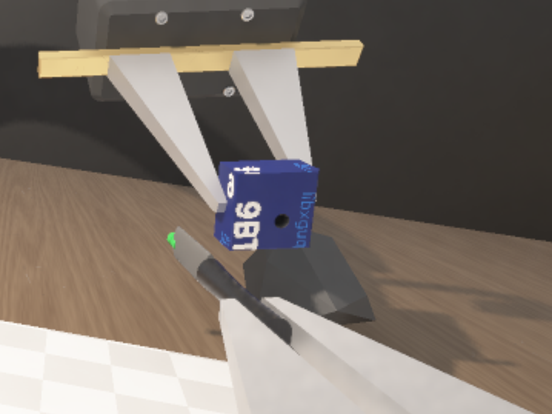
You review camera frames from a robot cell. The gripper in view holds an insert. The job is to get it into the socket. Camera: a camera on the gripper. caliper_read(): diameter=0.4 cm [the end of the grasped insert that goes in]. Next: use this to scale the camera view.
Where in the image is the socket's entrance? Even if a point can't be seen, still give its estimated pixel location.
[281, 221]
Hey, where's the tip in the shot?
[173, 238]
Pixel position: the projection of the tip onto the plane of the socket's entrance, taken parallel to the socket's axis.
[173, 238]
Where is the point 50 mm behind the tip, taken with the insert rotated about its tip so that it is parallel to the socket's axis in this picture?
[225, 298]
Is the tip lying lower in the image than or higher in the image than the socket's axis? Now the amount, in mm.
lower, 5.6 mm
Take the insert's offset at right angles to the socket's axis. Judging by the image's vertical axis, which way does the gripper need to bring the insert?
Up
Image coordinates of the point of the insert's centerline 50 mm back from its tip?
[224, 287]
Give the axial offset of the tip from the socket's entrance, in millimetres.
0.3 mm
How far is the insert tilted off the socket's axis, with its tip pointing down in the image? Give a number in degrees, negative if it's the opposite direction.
3
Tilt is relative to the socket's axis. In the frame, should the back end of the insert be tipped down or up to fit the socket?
down
